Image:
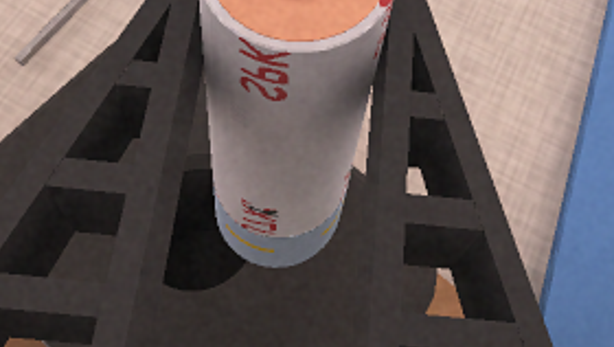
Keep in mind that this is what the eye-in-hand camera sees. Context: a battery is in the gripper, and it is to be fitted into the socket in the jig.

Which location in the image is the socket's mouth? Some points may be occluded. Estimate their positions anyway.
[197, 224]

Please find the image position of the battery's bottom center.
[278, 203]

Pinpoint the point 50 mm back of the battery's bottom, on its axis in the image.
[292, 39]

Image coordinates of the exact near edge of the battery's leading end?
[282, 267]

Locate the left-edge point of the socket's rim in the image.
[135, 230]

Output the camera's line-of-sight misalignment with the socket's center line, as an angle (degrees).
16.8 degrees

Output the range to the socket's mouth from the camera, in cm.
15.7 cm

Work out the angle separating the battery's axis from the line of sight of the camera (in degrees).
18.7 degrees

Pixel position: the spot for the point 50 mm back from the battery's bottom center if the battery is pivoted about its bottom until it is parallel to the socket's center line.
[291, 47]

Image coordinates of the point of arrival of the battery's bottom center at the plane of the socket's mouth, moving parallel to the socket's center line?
[276, 233]

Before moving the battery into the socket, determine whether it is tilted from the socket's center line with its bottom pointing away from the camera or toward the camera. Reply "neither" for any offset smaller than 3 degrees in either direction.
neither

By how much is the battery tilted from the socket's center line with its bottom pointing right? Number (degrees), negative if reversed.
-0.2

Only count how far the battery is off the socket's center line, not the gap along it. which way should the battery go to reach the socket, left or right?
left

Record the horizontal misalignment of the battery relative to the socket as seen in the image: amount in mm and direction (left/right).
12.4 mm right

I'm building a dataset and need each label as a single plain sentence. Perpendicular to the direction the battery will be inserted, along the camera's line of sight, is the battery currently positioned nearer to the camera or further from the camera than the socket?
It is positioned nearer to the camera.

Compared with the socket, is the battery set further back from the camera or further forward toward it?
Further forward
